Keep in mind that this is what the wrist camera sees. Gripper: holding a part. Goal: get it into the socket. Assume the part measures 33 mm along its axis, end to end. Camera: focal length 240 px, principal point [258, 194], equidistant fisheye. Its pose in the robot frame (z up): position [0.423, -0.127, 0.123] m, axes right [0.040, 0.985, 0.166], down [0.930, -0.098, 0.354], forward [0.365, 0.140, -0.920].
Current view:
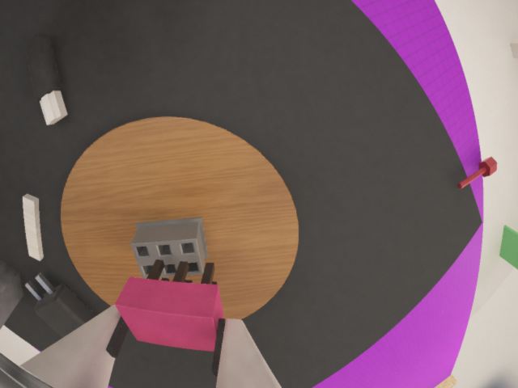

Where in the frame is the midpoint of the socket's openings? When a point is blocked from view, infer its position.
[167, 260]

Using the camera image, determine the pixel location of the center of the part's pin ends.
[186, 273]

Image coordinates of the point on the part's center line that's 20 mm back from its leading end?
[176, 306]

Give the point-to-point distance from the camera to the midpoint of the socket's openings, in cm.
12.6 cm

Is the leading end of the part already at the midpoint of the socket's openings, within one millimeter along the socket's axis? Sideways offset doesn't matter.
no

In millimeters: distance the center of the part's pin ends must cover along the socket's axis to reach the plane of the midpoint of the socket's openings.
11 mm

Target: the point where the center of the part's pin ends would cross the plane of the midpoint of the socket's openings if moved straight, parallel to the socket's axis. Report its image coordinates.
[188, 259]

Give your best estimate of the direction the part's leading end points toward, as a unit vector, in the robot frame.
[-0.07, 0.17, -0.98]

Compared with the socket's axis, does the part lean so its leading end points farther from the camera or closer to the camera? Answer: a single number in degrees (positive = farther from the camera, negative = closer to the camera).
-7

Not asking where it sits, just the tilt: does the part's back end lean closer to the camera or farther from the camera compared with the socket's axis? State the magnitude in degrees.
7° farther

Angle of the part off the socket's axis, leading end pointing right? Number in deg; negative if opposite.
8

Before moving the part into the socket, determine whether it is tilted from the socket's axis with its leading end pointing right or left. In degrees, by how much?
8° right

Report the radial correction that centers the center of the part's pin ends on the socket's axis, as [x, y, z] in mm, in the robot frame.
[-0.6, -11.3, 0.0]

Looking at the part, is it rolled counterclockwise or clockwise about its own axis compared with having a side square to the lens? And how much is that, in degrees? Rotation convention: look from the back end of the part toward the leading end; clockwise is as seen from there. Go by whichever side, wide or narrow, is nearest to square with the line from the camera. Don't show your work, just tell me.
23° counterclockwise

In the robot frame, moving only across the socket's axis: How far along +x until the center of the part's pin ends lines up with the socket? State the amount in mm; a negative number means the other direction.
-1

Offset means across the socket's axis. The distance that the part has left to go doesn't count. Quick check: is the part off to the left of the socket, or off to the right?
It's off to the right.

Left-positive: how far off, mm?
-11 mm

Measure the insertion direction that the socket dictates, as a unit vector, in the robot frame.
[0.00, 0.00, -1.00]
